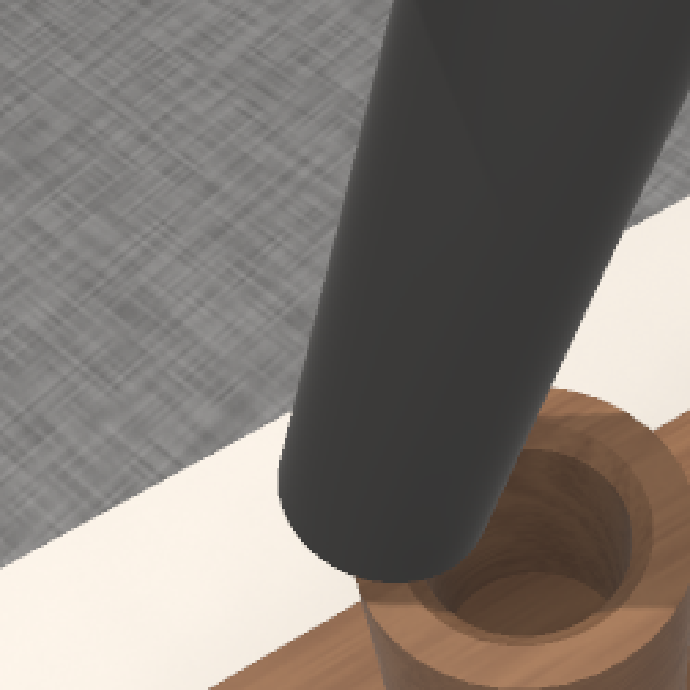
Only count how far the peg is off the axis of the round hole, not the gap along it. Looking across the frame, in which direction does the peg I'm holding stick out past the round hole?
To the left.

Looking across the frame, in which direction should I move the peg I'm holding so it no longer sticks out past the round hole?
To the right.

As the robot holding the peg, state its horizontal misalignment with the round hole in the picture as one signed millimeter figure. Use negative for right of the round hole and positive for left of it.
+13.4 mm

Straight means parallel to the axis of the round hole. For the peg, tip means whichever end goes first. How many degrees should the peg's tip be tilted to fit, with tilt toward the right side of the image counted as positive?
17°

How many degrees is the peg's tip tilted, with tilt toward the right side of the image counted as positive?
-17°

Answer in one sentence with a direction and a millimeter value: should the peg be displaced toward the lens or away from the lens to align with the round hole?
It should be displaced 4.5 mm toward the lens.
